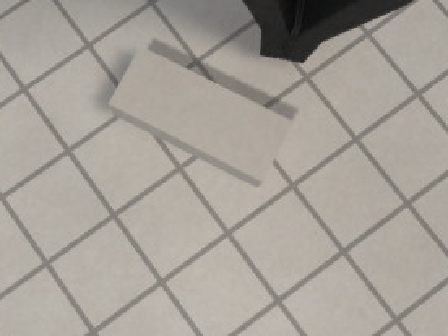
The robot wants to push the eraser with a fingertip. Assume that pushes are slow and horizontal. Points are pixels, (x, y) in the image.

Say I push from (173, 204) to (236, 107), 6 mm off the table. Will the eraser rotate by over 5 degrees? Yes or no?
Yes
